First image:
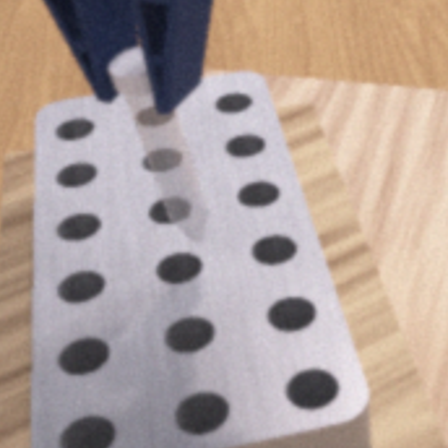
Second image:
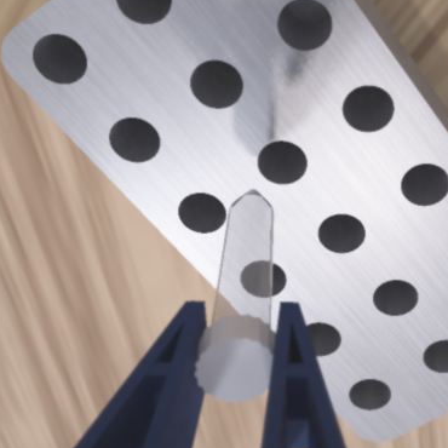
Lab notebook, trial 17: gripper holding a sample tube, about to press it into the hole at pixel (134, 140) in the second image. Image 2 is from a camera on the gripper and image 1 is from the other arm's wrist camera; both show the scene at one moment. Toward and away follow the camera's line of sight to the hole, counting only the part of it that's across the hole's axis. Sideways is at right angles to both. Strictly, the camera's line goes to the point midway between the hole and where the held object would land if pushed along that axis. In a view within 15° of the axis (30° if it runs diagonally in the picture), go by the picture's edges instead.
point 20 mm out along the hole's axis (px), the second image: (104, 185)
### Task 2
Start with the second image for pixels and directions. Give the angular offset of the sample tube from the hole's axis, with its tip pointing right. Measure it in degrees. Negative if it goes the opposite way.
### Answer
-3.5
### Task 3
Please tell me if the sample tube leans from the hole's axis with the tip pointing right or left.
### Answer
left
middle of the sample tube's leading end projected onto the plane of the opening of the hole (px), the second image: (258, 172)
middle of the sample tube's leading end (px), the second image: (253, 193)
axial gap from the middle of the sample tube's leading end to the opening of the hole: 9.4 mm
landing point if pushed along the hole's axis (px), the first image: (204, 266)
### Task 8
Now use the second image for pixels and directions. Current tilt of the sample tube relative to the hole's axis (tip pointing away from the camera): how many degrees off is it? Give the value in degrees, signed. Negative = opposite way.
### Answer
4.4
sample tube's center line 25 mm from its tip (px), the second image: (246, 260)
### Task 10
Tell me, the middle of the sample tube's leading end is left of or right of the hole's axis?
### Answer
right
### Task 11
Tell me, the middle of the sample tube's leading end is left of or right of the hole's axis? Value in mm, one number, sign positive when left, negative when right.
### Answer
-30.5
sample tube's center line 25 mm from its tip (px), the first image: (171, 160)
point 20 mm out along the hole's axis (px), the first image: (283, 253)
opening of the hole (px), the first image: (291, 313)
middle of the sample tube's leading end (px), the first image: (198, 239)
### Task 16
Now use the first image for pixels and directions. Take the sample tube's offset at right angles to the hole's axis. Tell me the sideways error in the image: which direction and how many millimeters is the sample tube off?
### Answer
Left, 19.9 mm
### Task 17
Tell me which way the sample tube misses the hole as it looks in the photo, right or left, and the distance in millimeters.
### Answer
Left, 19.9 millimeters
